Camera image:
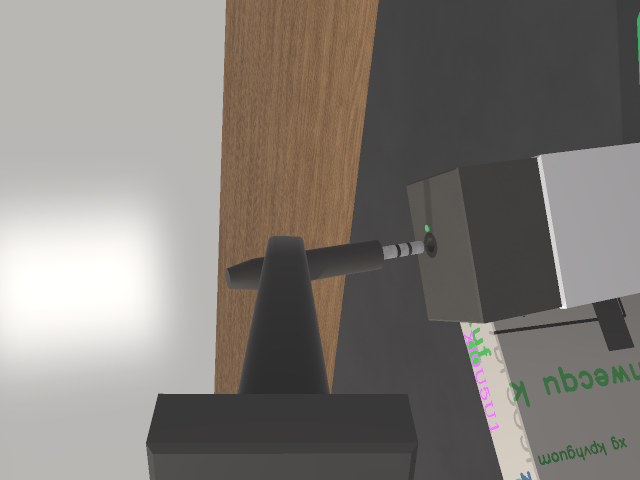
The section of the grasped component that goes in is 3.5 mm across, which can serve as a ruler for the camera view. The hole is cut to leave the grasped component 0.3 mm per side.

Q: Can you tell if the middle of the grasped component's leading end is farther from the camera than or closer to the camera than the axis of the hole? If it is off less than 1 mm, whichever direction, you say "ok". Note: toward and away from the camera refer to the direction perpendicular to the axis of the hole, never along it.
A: ok

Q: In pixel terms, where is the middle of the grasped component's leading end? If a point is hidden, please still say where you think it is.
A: (422, 246)

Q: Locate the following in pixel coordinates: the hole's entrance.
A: (430, 245)

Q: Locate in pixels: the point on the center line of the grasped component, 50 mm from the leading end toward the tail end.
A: (250, 275)

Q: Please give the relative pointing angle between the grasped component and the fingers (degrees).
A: 71°

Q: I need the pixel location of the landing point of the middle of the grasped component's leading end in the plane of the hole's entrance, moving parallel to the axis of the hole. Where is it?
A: (430, 245)

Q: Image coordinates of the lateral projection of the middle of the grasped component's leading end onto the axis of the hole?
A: (422, 246)

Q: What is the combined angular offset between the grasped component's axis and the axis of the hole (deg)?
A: 0°
